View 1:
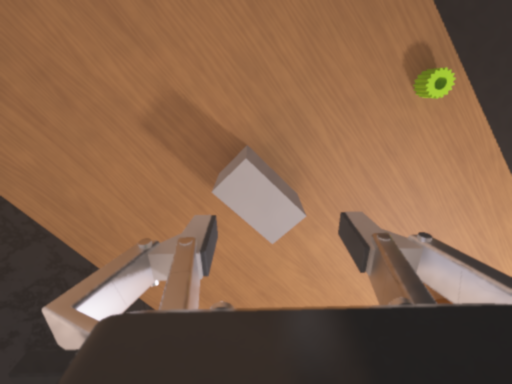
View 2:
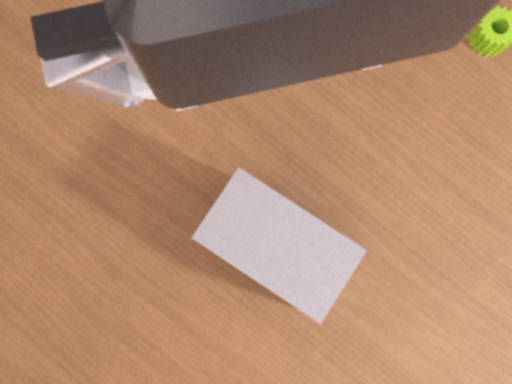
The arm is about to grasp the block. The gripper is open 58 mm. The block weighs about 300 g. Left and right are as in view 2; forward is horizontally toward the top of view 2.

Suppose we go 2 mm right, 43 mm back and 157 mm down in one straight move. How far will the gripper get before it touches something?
About 154 mm
